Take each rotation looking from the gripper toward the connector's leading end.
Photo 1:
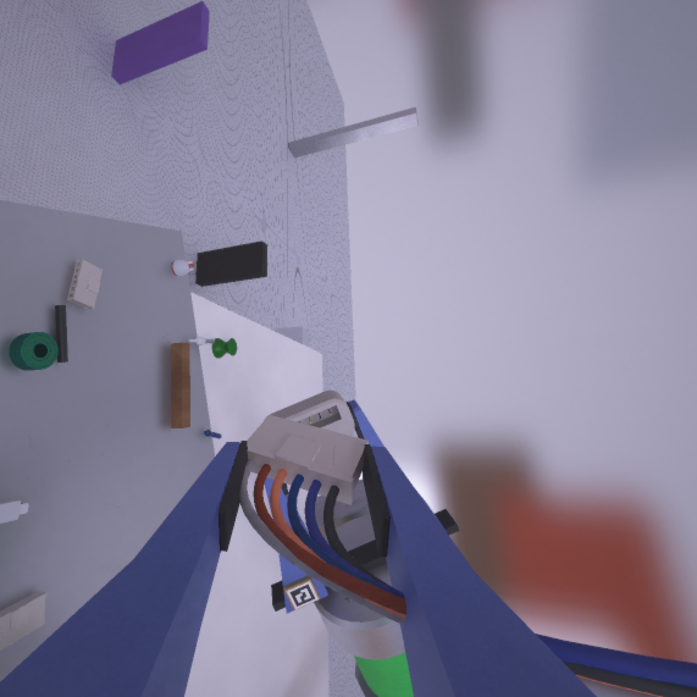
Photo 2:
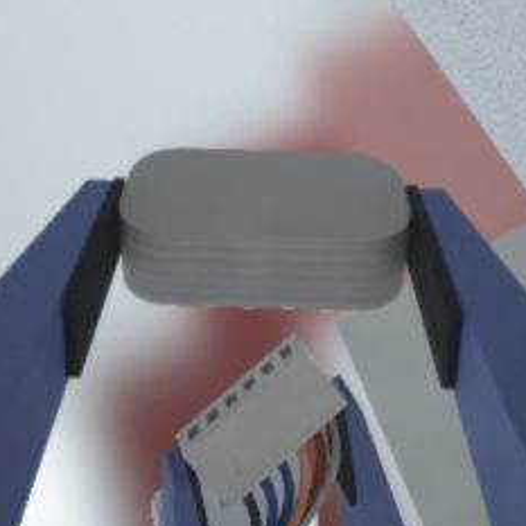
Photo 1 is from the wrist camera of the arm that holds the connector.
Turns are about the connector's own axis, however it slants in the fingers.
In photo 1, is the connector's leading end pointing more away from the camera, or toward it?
away

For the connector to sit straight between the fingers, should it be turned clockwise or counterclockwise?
clockwise

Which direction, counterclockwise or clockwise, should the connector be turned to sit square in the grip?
clockwise
